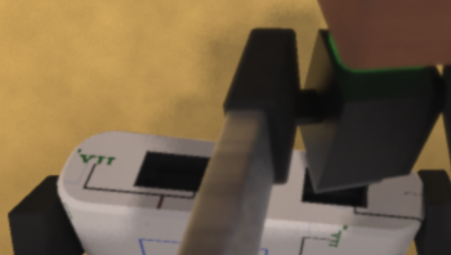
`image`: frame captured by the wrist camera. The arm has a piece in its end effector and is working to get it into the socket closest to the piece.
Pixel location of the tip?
(342, 170)

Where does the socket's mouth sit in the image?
(335, 187)

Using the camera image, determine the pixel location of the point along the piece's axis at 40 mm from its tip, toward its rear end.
(391, 41)

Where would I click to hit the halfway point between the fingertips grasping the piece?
(371, 67)

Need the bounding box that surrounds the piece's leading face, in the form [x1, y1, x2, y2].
[306, 150, 379, 193]

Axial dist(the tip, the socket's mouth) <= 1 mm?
no

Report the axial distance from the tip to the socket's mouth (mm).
13.0 mm

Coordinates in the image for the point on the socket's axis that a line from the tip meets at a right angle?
(343, 158)

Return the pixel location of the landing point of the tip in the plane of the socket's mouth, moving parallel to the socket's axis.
(335, 199)

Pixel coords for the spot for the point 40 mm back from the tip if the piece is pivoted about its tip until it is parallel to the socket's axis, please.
(373, 46)

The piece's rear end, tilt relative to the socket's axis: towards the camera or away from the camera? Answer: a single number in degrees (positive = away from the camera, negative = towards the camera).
4

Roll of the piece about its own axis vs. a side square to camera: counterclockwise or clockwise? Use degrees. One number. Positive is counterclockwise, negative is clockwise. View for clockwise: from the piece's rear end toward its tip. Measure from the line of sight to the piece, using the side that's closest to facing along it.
34

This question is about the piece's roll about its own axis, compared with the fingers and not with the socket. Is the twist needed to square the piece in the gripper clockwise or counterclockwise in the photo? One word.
clockwise

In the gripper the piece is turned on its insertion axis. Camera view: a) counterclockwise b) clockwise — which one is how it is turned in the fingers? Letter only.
a

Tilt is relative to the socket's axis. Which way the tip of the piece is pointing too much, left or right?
It points too much to the left.

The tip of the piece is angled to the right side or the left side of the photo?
It is angled to the left side.

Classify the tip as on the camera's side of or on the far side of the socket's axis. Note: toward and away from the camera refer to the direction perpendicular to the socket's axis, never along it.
camera's side

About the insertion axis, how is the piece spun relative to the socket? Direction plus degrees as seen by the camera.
CCW 19°
